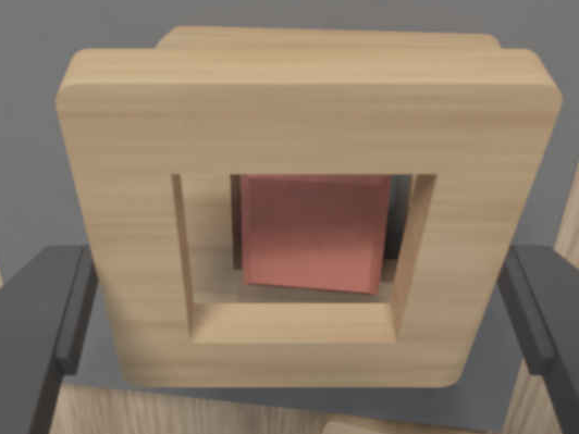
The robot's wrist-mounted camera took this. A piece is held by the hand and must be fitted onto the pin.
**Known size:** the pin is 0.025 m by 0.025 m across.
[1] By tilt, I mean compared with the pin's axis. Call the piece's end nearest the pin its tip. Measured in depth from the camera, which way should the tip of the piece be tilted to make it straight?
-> Away from the camera

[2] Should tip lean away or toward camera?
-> away

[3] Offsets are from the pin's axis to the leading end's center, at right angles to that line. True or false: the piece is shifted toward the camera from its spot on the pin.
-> True

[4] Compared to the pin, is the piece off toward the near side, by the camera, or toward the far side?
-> Toward the near side, 7 mm.

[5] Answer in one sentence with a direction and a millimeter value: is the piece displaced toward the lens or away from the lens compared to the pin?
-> It is displaced 7 mm toward the lens.

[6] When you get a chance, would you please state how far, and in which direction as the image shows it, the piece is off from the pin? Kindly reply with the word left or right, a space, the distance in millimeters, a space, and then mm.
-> left 3 mm

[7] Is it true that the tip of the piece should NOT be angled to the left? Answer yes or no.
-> yes

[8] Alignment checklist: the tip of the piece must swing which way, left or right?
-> right

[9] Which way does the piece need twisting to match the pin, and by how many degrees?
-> Counterclockwise, 1.7°

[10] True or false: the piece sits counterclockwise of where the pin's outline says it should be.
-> False.

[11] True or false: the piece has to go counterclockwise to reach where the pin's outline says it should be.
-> True.
